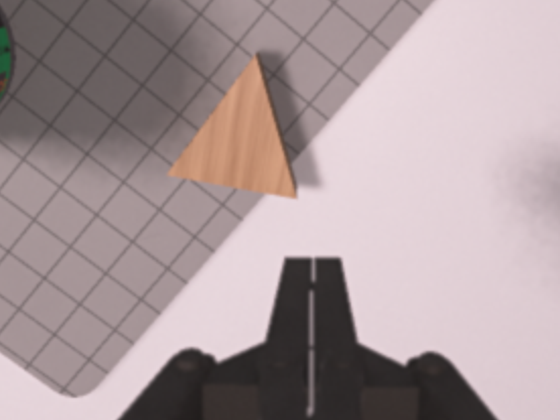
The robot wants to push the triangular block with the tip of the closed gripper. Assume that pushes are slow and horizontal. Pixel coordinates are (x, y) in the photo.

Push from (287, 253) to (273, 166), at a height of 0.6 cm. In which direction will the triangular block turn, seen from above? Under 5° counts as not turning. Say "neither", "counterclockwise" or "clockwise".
counterclockwise
